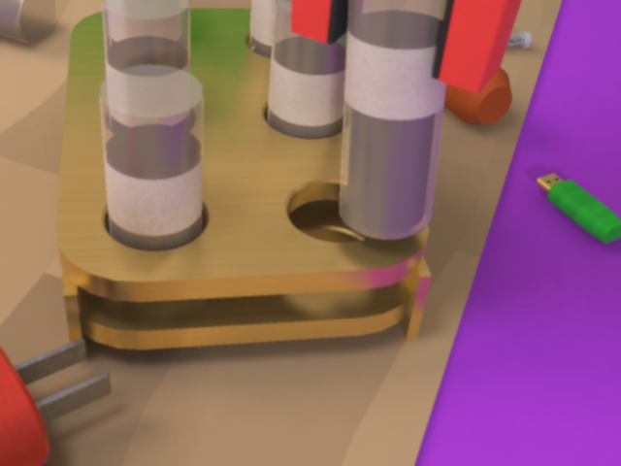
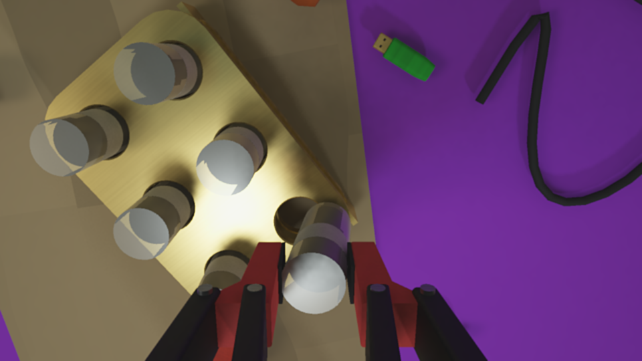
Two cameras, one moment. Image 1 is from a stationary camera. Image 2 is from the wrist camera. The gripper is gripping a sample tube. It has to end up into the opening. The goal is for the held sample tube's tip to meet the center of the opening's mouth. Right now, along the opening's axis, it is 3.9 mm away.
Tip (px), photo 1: [384, 215]
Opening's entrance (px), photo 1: [335, 209]
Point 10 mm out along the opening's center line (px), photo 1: [339, 178]
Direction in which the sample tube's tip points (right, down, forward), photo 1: [-0.02, 0.82, 0.57]
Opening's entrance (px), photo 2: [300, 221]
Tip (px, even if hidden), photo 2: [327, 224]
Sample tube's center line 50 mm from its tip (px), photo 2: [317, 264]
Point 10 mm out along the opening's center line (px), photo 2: [299, 229]
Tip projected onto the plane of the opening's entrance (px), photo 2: [327, 221]
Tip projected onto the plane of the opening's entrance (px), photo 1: [382, 227]
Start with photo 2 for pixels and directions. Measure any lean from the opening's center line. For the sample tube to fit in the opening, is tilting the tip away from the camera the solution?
No
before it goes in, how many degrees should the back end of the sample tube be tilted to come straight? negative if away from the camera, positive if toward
-2°
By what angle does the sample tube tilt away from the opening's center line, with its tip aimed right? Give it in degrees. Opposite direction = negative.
6
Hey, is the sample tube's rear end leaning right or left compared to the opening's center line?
Left
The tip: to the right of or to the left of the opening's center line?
Right
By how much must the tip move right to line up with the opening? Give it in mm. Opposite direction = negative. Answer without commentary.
-14
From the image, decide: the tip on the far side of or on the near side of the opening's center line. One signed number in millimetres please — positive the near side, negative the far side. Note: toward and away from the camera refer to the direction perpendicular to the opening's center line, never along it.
0
